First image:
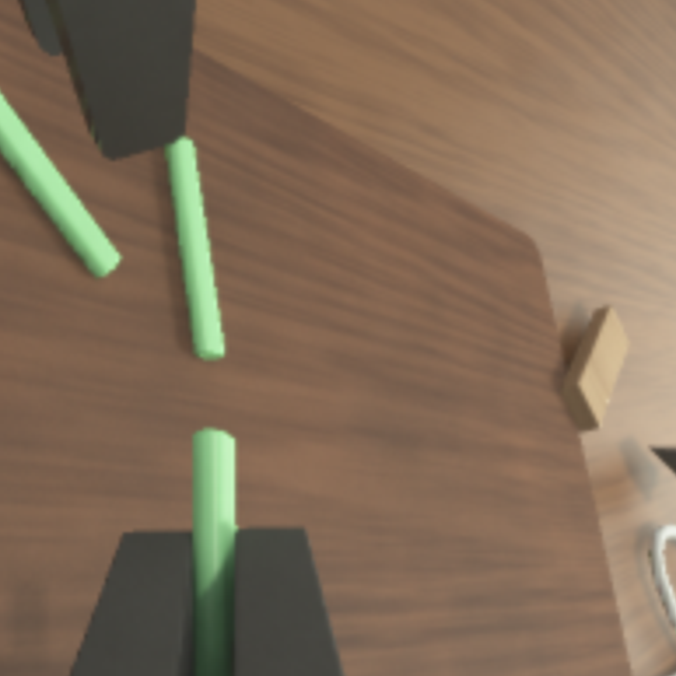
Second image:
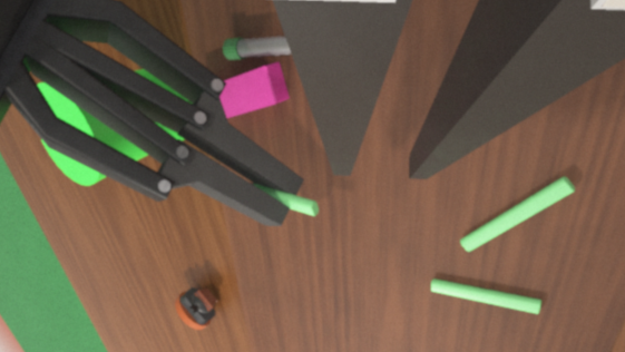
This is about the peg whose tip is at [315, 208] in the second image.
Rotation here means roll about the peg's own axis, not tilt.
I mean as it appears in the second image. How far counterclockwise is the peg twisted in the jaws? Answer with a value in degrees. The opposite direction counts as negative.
-18
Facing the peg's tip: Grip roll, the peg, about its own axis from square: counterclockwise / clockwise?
clockwise
